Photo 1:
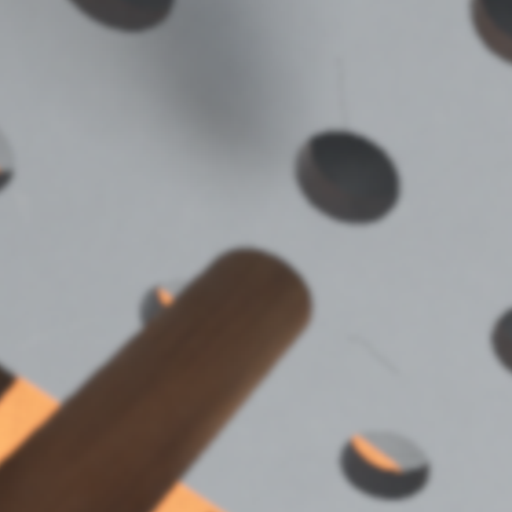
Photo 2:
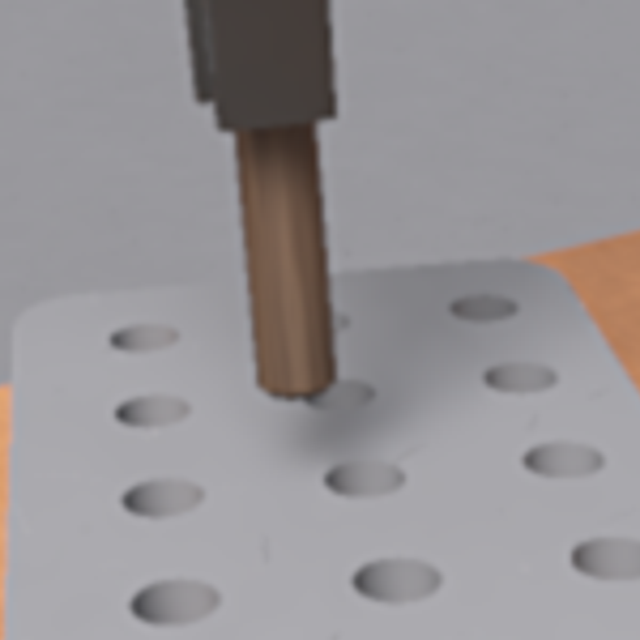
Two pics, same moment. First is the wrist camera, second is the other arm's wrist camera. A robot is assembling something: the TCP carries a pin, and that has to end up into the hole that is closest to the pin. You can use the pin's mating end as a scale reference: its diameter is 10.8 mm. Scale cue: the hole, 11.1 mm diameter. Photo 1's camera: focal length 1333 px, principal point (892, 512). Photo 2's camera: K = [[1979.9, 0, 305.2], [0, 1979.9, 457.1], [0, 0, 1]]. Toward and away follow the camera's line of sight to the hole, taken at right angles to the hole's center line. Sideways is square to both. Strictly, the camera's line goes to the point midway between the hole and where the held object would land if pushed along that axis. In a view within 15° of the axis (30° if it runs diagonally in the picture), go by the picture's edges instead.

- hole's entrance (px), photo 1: (347, 178)
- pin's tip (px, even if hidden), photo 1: (264, 290)
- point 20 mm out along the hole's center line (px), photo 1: (301, 266)
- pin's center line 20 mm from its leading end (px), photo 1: (178, 383)
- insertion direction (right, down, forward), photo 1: [-0.09, -0.62, 0.78]
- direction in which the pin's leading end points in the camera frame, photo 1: [0.00, -0.56, 0.83]
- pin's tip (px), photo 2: (298, 390)
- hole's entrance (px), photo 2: (365, 478)
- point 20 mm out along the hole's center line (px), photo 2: (360, 344)
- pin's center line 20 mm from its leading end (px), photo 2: (285, 243)
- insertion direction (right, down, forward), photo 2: [0.04, 0.89, 0.45]
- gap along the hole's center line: 14.3 mm
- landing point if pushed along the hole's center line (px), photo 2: (302, 485)
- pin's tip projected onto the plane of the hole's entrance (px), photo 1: (299, 227)

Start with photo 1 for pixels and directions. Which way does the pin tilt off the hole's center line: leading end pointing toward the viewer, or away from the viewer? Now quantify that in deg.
1 degree away

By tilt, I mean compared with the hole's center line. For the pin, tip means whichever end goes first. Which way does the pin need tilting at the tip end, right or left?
Left

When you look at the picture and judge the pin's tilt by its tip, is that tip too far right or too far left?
The tip is too far right.

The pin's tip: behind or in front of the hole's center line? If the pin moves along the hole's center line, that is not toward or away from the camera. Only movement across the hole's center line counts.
behind

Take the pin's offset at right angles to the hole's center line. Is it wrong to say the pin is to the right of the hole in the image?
Yes

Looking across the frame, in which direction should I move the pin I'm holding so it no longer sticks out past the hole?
To the right.

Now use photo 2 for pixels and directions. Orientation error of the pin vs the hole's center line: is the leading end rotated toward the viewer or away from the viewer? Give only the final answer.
toward

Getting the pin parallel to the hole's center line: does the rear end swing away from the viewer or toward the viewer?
toward
